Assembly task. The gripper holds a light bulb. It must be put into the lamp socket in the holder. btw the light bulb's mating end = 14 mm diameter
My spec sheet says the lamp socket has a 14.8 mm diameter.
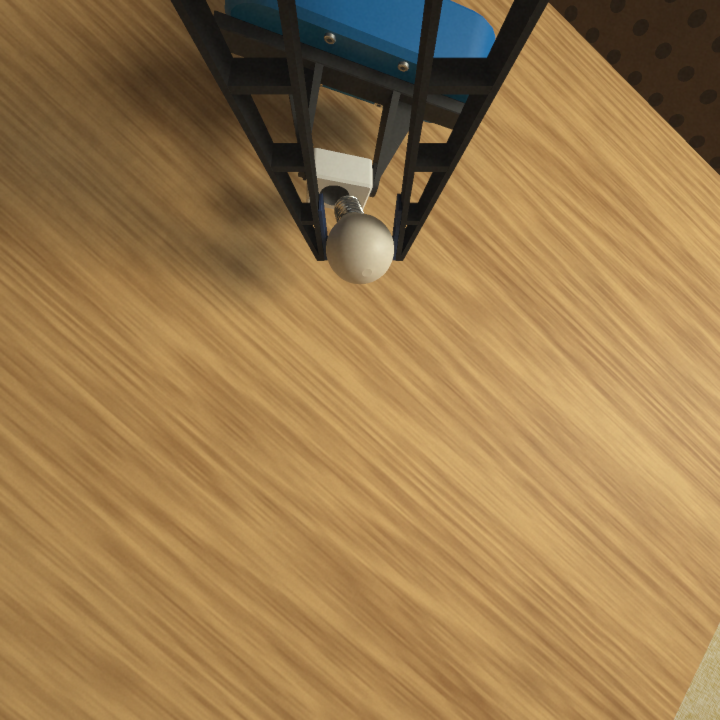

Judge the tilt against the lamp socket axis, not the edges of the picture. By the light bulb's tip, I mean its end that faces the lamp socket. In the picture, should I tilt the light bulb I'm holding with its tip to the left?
No
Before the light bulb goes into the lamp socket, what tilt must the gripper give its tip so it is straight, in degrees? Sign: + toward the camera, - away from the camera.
+19°
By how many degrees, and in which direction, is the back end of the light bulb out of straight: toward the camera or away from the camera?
19°, toward the camera
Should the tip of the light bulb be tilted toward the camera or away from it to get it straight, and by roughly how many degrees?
Toward the camera, 19°
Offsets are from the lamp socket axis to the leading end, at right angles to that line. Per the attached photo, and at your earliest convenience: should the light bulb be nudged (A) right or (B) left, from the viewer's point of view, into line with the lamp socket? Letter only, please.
B
